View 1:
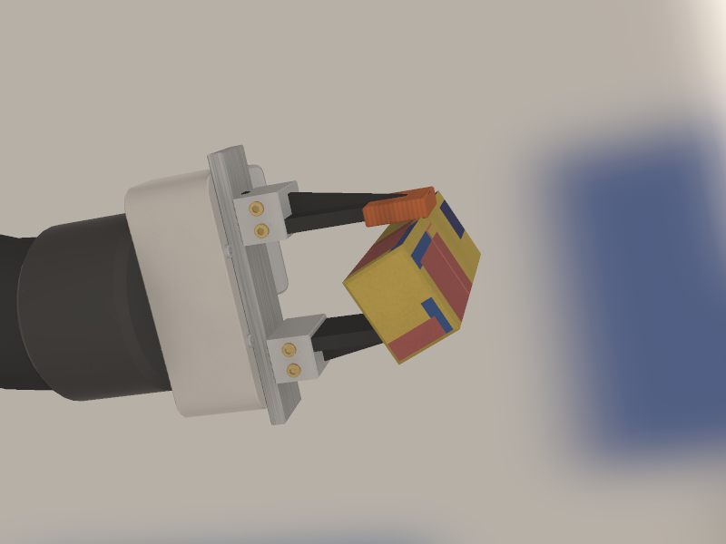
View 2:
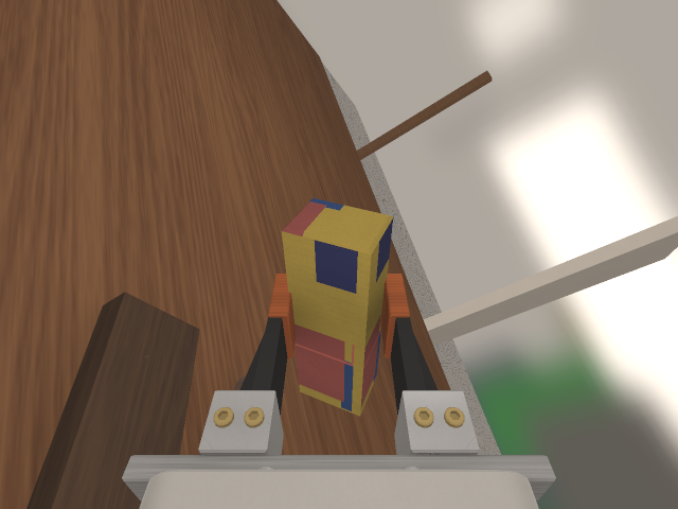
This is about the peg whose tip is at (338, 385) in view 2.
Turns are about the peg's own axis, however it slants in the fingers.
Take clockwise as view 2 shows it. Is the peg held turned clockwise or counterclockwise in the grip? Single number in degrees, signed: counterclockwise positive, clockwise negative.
-24
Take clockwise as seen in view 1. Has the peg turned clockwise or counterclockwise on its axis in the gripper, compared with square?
Counterclockwise
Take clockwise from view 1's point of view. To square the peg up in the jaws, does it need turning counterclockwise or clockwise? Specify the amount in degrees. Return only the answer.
24° clockwise
